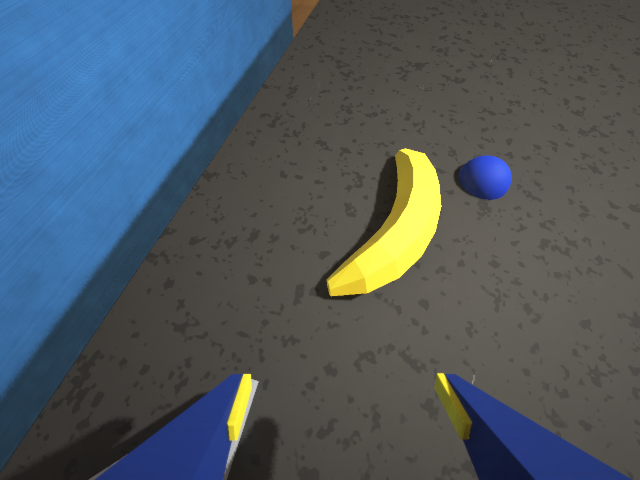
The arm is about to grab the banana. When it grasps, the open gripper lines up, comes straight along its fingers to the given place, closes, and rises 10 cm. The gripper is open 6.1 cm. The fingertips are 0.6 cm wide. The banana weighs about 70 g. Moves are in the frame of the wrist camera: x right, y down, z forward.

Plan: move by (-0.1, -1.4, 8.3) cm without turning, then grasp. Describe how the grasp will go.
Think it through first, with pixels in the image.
Open fingertips: (282, 291) and (380, 292)
Their height above the table: 0.9 cm
Way in: clear.
The fingers overlap it by 0.3 cm from their tips.
They only catch its edge, so the first finger pushes it aside.
Answer: A finger catches its edge, and pushes it aside.

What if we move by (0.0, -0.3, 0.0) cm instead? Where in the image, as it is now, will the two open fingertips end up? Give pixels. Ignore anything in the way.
(251, 372) and (434, 372)

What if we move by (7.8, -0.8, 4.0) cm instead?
(438, 321) and (566, 322)
